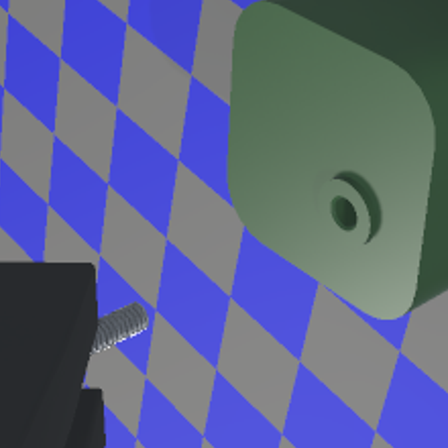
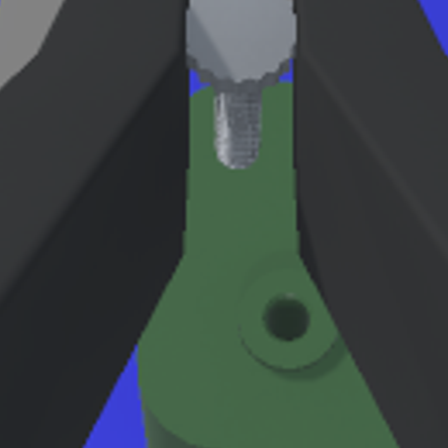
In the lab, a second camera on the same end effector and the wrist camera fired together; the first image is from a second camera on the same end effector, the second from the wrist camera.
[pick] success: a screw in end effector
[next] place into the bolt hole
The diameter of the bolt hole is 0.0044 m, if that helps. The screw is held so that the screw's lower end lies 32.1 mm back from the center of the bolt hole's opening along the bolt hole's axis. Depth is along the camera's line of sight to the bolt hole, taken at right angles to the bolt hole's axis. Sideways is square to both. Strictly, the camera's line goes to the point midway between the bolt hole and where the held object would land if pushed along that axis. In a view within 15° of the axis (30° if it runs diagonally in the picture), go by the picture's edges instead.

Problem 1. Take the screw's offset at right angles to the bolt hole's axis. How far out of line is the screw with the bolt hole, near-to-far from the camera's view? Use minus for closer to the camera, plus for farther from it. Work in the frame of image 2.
+5 mm
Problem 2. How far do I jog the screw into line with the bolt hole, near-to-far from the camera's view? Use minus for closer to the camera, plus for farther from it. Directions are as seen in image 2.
-5 mm
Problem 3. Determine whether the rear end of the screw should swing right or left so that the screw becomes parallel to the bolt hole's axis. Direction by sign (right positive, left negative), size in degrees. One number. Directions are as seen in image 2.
0
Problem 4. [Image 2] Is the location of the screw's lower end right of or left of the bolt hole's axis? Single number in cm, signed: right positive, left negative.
-0.5
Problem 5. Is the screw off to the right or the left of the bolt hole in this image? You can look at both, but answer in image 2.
The left
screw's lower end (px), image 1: (140, 315)
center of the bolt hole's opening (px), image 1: (343, 213)
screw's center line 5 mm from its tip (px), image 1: (109, 329)
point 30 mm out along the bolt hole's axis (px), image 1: (178, 292)
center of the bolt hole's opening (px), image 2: (288, 318)
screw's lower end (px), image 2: (237, 149)
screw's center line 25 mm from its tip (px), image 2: (239, 36)
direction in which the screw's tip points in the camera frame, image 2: [-0.01, 0.53, 0.85]
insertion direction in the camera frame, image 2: [0.00, 0.53, 0.85]
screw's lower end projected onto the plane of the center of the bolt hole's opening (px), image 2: (238, 265)
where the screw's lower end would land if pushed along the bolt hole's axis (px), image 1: (316, 230)
